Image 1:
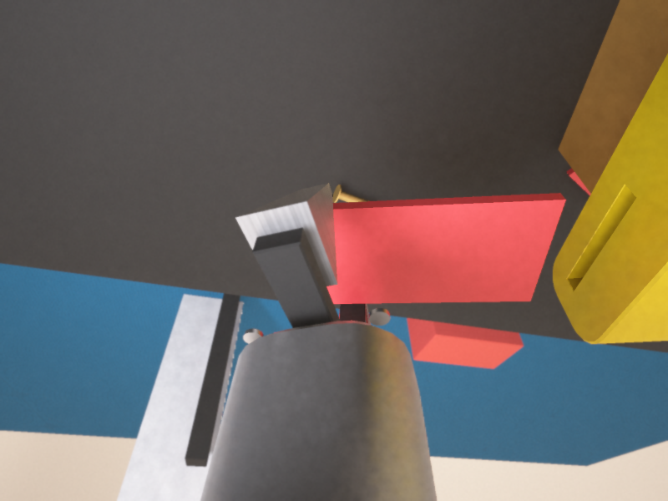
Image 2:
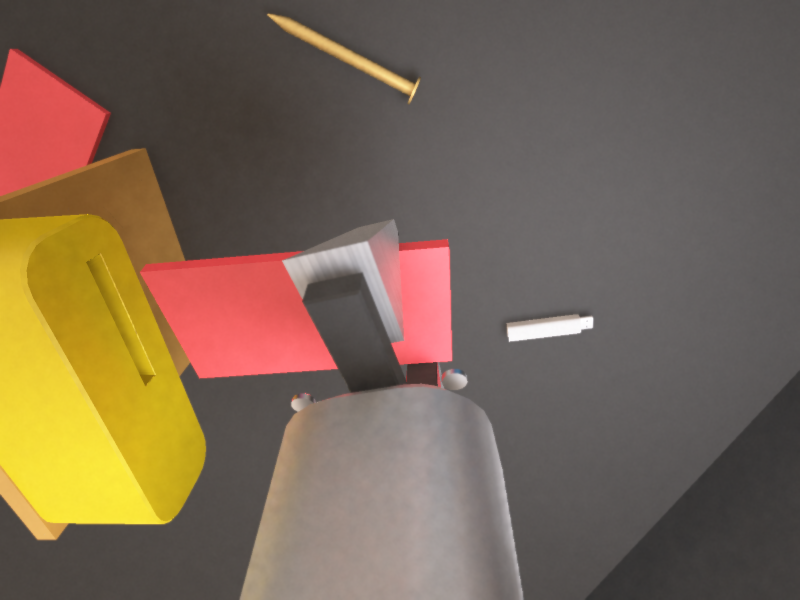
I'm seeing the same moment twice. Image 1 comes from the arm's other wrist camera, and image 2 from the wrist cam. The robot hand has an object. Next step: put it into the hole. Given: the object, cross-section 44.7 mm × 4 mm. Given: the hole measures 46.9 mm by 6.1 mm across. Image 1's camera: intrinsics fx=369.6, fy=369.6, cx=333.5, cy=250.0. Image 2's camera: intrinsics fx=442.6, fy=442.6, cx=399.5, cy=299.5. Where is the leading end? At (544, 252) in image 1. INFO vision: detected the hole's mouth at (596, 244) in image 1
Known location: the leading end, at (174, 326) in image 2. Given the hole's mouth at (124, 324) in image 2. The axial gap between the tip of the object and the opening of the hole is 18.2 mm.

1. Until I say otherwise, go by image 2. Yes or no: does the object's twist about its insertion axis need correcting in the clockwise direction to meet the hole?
Yes
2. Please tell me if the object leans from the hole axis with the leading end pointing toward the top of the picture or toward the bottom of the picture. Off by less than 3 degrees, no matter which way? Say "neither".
neither
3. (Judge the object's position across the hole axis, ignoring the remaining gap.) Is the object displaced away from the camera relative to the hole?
No
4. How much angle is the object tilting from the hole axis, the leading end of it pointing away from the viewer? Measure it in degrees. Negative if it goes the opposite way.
-2.4
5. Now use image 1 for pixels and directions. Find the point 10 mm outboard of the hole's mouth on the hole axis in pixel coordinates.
(566, 246)
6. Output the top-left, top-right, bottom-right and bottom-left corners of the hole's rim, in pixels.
(624, 185), (635, 197), (573, 291), (566, 278)
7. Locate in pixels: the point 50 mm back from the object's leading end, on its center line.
(398, 256)
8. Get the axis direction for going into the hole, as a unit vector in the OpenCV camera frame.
[1.00, -0.06, -0.06]
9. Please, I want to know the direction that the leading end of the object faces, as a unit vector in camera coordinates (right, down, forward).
[0.99, -0.03, -0.11]
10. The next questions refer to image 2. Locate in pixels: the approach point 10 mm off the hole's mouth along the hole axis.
(153, 323)
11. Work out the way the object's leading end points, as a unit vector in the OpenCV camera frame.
[-1.00, 0.08, 0.05]
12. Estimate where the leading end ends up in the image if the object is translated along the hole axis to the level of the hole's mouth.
(120, 328)
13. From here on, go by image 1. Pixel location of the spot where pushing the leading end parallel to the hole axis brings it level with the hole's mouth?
(599, 249)
